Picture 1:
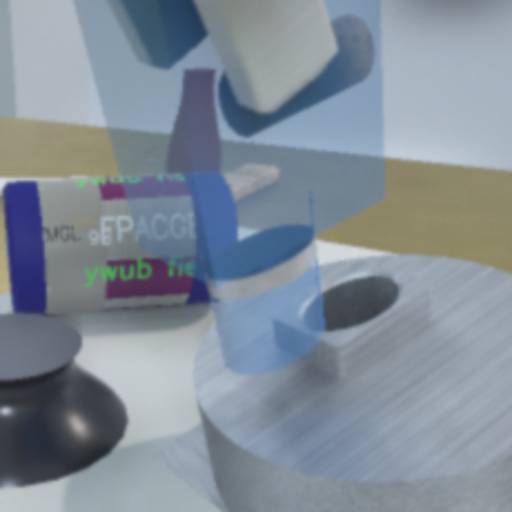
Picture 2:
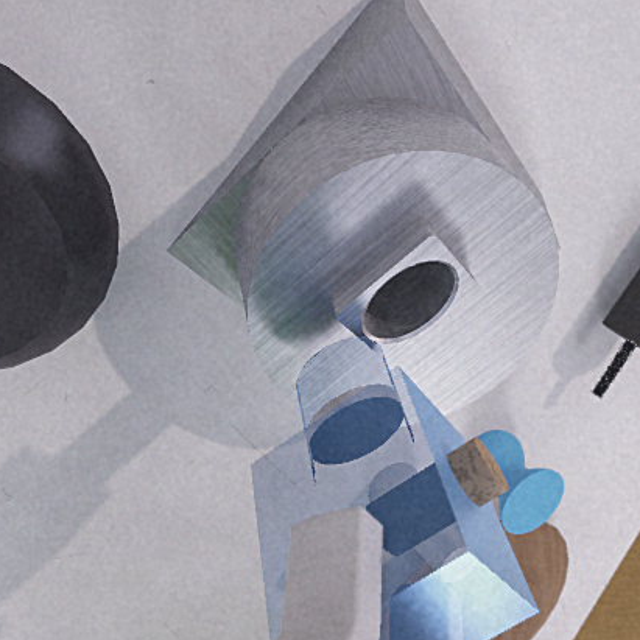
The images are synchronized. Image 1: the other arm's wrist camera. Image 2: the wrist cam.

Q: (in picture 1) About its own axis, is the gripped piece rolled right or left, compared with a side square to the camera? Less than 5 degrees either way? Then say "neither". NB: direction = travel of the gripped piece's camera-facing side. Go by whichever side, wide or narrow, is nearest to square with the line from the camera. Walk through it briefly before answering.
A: Across its leading end, its midline runs from (232, 371) to (315, 323)
Square to the camera, that would run from (222, 356) to (328, 338)
So it's rolled about 34° right
Answer: Right
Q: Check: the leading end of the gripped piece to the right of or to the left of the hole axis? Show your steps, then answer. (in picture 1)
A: Leading end at (274, 347), hole at (350, 300)
Gap along the axis ≈ 1.2 mm
Pushed straight in, it lands at (275, 352)
Its miss has a component of 78.9 px left
Scale that way ≈ 5.22 px/mm
Offset = 78.9 / 5.22 = 15.1 mm
Answer: Left
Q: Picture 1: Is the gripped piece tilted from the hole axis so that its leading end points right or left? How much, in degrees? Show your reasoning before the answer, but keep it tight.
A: Leading end at (274, 347)
30 mm back along its center line: (252, 203)
If it were straight, that would be at (258, 205)
The difference has a component of 5.4 px left
At about 6.11 px/mm, that's 5.4 / 6.11 = 0.9 mm
Its tail end leans asin(0.9 / 30) = 2° that way, so its leading end points right
Answer: Right, 2 degrees
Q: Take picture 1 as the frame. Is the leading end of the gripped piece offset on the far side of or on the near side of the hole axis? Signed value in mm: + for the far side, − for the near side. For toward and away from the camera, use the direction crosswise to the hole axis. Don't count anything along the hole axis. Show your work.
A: Picture 1: leading end at (274, 347), hole at (350, 300)
Picture 2: leading end at (338, 368), hole at (410, 303)
Let g be the gap along the axis, d the offset away from picture 1's camera, and s the offset to the right in picture 1
s ≈ -15.1 mm
In picture 1 it looks -7.9 mm out along the axis: 0.83 g + 0.55 d + 0.03 s = -7.9
In picture 2 it looks 5.9 mm out along the axis: 0.61 g - 0.7 d + 0.37 s = 5.9
Solving: g = 1.2 mm, d = -15.4 mm
Answer: -15.4
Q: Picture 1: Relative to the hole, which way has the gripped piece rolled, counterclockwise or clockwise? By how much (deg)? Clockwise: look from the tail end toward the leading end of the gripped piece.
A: Clockwise, 5 degrees
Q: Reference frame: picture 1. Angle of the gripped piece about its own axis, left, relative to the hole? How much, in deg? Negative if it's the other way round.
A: +5
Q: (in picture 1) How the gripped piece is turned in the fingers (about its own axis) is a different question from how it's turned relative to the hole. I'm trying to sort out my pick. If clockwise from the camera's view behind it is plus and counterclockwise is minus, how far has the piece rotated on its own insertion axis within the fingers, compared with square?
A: -6°
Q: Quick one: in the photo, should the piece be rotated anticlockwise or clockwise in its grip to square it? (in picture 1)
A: It should be rotated clockwise in its grip.
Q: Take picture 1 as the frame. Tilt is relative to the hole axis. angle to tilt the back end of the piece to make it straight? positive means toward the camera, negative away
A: +2°
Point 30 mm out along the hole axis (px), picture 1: (346, 158)
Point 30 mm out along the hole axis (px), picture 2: (453, 395)
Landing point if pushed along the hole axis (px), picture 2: (337, 365)
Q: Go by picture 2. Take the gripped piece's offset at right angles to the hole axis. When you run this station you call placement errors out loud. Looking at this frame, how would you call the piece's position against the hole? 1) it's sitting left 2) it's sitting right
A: 1
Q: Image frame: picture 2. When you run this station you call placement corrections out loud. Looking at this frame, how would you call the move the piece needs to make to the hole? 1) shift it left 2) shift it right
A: 2
